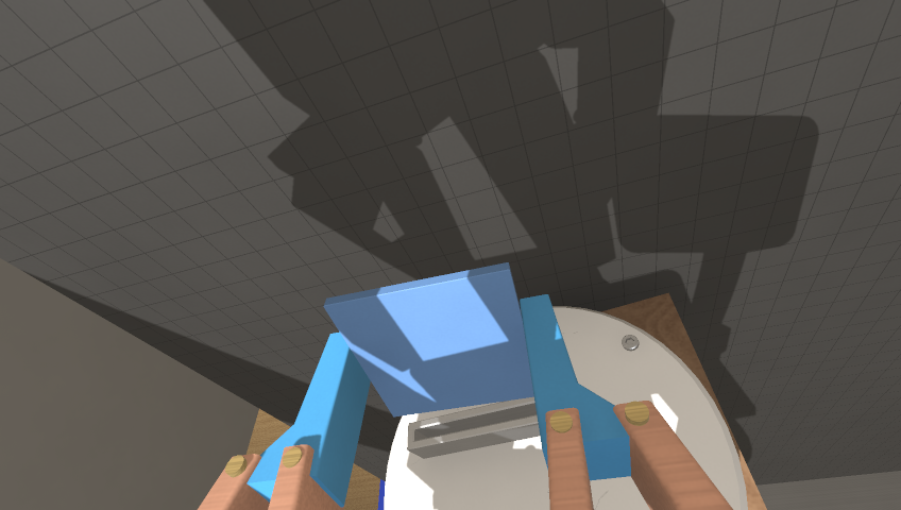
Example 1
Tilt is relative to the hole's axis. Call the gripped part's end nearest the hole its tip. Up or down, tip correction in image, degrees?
Up 16°
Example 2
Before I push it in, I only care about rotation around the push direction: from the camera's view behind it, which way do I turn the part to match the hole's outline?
Clockwise
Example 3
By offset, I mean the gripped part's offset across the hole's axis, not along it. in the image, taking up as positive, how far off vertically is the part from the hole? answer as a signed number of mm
+3 mm
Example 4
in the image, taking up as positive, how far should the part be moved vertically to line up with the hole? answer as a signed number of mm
-3 mm
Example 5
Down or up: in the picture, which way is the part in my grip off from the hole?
up
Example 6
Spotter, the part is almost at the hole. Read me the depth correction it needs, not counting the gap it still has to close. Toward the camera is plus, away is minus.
-3 mm
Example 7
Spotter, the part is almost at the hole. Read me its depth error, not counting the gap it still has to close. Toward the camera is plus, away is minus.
+3 mm
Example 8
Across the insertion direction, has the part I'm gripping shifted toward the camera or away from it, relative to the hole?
It has shifted toward the camera.
